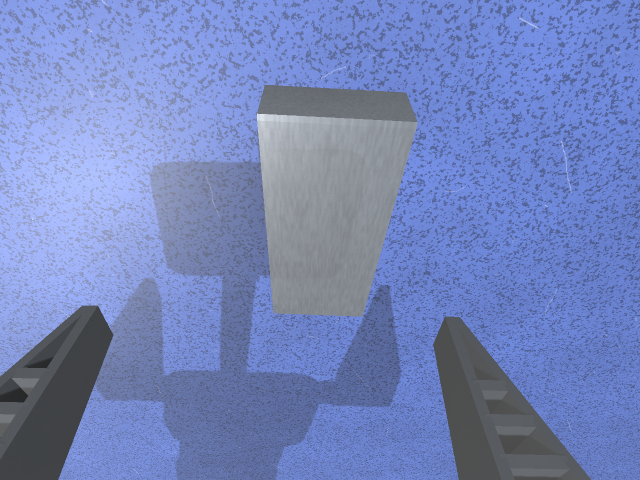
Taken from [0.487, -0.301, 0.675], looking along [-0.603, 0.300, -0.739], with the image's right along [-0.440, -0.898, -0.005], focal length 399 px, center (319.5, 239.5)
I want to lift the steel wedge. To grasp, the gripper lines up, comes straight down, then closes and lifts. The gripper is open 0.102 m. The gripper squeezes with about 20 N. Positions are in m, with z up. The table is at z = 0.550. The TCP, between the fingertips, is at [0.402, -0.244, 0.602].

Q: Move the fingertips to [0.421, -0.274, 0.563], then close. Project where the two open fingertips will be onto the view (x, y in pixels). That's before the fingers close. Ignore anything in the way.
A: [177, 164] and [487, 176]

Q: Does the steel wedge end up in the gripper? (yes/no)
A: yes
